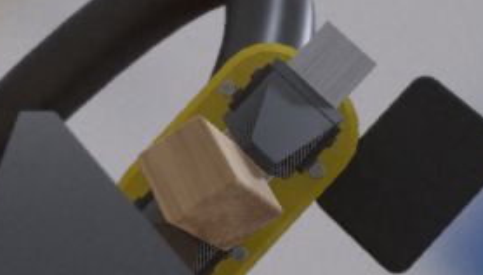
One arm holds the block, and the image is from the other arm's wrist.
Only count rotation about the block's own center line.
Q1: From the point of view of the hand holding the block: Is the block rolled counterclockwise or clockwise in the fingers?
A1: counterclockwise

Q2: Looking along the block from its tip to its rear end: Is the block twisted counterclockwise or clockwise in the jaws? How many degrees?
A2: 15 deg clockwise
